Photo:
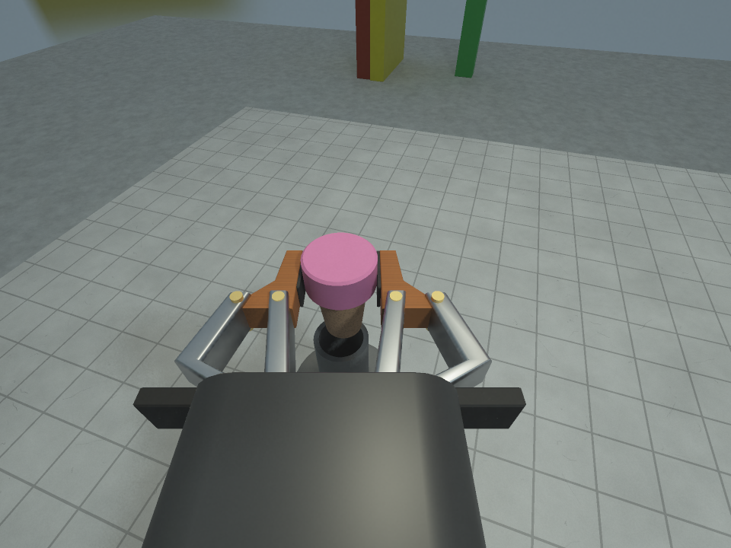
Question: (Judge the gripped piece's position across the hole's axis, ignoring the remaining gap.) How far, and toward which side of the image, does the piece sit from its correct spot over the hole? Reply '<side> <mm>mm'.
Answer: right 1.9mm
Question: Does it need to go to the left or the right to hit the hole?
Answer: left
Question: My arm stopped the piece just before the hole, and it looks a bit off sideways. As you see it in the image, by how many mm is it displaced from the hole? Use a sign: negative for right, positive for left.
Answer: -1.9 mm
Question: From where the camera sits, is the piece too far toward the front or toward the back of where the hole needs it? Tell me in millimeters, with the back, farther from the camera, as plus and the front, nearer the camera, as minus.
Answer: +1.7 mm
